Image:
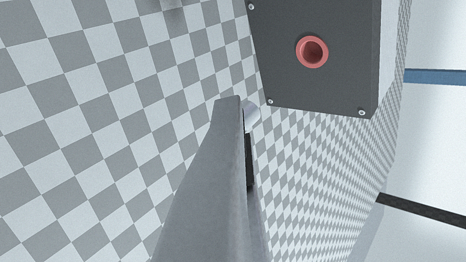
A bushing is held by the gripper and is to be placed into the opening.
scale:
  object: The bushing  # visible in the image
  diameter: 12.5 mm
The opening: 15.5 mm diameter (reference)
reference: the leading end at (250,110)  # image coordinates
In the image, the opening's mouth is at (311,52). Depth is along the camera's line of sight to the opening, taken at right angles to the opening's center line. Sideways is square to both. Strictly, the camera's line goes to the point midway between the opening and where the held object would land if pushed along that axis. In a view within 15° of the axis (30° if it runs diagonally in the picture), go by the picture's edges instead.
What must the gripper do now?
It's lined up and straight, so push it straight in.
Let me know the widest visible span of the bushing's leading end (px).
24
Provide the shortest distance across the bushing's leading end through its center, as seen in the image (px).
16
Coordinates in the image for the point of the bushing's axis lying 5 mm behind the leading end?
(244,115)
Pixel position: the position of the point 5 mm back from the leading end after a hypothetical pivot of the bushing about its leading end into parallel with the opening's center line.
(244,115)
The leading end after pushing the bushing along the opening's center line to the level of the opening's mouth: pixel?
(312,53)
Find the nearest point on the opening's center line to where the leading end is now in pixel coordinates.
(249,109)
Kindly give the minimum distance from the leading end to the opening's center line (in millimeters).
0.9
